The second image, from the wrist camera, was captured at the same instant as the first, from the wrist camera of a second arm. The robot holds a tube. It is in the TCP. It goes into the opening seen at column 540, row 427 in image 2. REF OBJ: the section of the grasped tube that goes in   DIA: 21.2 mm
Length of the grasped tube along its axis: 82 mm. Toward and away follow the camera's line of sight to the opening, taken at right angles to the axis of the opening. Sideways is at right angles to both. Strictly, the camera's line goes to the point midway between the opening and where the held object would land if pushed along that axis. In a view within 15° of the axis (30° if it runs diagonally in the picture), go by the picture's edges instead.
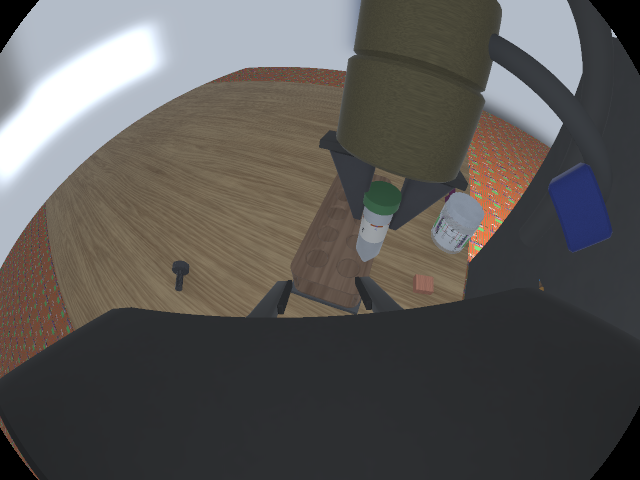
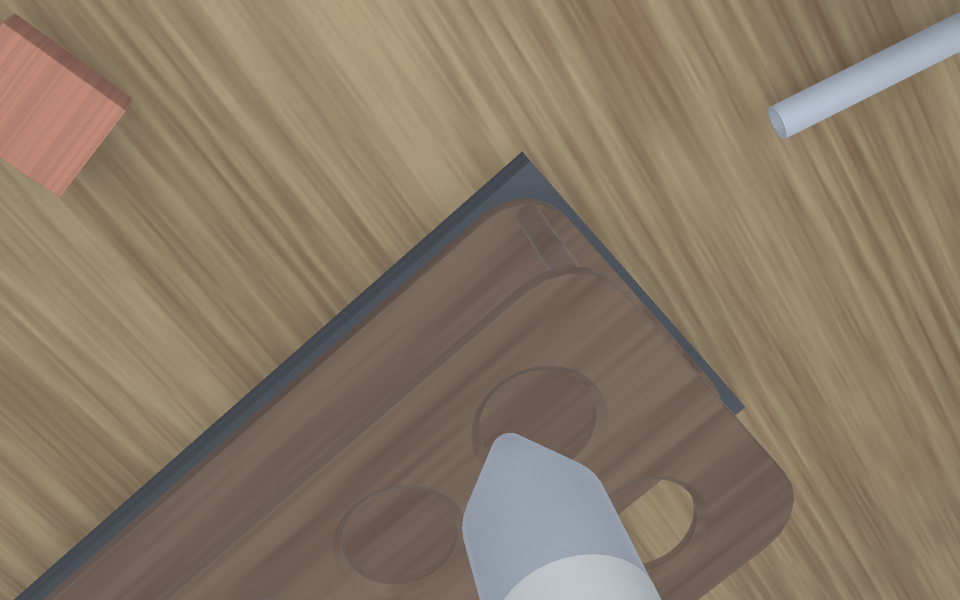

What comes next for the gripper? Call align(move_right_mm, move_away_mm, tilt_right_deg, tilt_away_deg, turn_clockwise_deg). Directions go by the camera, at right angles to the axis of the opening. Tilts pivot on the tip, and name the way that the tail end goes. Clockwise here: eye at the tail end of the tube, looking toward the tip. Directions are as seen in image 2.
align(6.2, 11.5, 0, 0, 0)
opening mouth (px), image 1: x=348, y=266
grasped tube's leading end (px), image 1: x=364, y=259
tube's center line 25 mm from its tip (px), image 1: x=369, y=243
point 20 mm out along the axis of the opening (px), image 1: x=350, y=256
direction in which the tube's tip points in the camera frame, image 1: [0.02, 0.59, 0.80]
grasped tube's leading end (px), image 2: x=508, y=447
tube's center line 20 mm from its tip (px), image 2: x=537, y=523
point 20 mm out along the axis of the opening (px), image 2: x=569, y=492
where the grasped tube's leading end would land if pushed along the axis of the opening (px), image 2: x=486, y=390
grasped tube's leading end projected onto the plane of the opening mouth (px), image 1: x=361, y=269

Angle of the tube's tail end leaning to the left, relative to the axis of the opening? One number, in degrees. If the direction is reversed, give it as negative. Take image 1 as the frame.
0

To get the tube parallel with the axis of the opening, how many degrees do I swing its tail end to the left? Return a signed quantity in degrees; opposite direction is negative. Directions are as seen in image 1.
0
